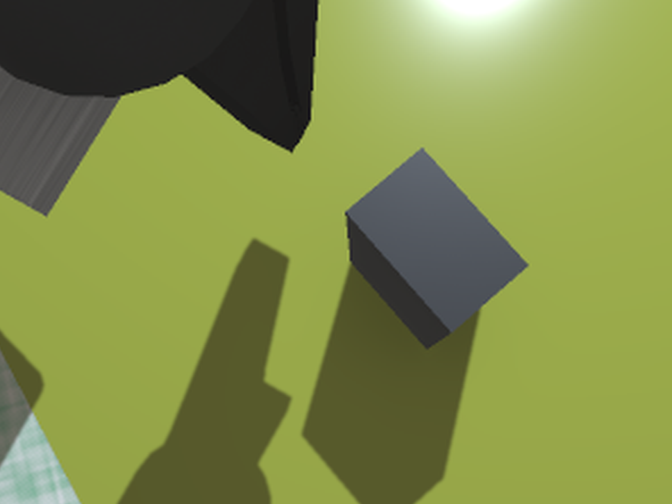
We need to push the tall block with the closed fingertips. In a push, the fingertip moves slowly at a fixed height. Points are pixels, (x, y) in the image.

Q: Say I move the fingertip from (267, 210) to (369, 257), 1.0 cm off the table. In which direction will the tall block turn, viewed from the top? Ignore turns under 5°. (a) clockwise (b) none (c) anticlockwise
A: b
